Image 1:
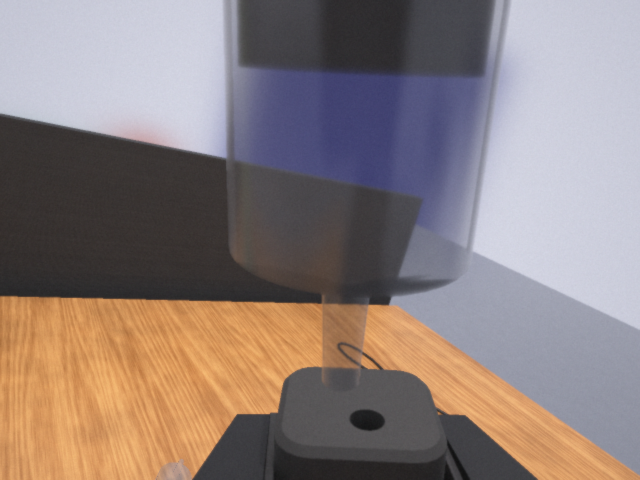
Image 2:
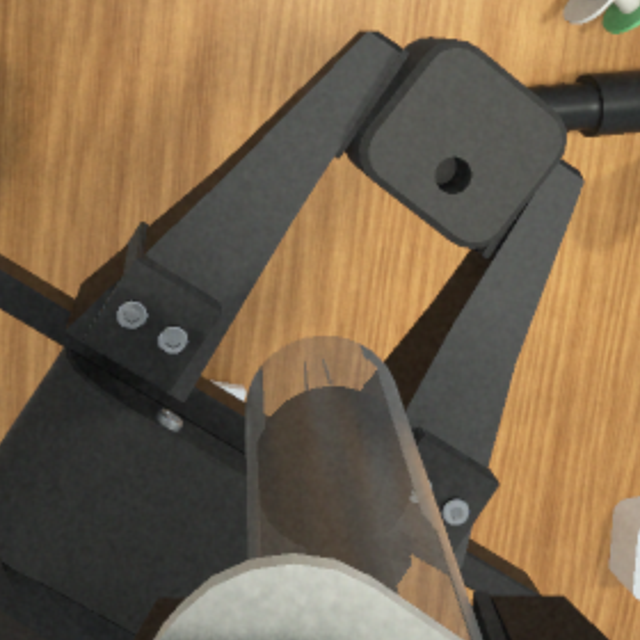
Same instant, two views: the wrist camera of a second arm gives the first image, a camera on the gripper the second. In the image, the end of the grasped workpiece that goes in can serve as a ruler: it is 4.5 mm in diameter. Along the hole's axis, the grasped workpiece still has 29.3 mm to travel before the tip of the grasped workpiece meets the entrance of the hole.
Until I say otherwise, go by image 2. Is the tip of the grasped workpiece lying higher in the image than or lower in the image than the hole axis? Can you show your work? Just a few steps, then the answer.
Leading end at (315, 367), hole at (453, 175)
Gap along the axis ≈ 29.3 mm
Pushed straight in, it lands at (295, 316)
Its miss has a component of 136.9 px toward the bottom of the picture
Scale that way ≈ 5.6 px/mm
Offset = 136.9 / 5.6 = 24.4 mm
Final answer: lower

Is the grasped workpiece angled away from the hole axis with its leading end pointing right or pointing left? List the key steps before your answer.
Leading end at (315, 367)
50 mm back along its center line: (346, 546)
If it were straight, that would be at (370, 510)
The difference has a component of 23.2 px left
At about 9.26 px/mm, that's 23.2 / 9.26 = 2.5 mm
Its rear end leans asin(2.5 / 50) = 3° that way, so its leading end points right
Final answer: right

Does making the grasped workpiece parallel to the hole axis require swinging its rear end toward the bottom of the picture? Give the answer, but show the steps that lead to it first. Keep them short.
Leading end at (315, 367)
50 mm back along its center line: (346, 546)
If it were straight, that would be at (370, 510)
The difference has a component of 34.7 px toward the bottom of the picture
At about 8.83 px/mm, that's 34.7 / 8.83 = 3.9 mm
Its rear end leans asin(3.9 / 50) = 4° that way, so its leading end points toward the top of the picture
Final answer: no

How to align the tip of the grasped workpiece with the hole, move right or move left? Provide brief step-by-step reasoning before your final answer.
Leading end at (315, 367), hole at (453, 175)
Gap along the axis ≈ 29.3 mm
Pushed straight in, it lands at (295, 316)
Its miss has a component of 156.5 px left
Scale that way ≈ 5.63 px/mm
Offset = 156.5 / 5.63 = 27.8 mm
Final answer: right
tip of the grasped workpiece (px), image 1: (340, 380)
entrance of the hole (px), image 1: (367, 419)
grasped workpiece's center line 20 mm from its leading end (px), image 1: (352, 184)
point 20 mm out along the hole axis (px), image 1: (373, 319)
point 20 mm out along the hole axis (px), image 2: (483, 193)
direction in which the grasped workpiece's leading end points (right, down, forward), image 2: [-0.07, -0.22, 0.97]
